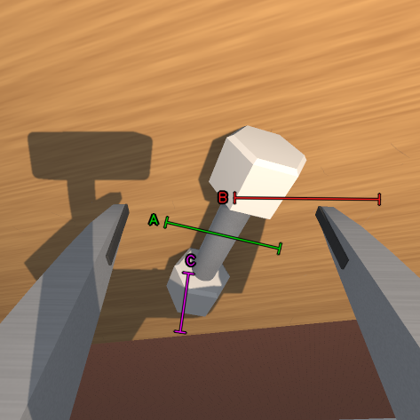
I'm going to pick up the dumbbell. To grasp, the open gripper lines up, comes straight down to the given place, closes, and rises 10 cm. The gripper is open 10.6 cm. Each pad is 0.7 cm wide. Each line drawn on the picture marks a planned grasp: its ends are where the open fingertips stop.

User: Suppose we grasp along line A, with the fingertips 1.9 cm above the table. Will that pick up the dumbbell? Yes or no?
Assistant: Yes
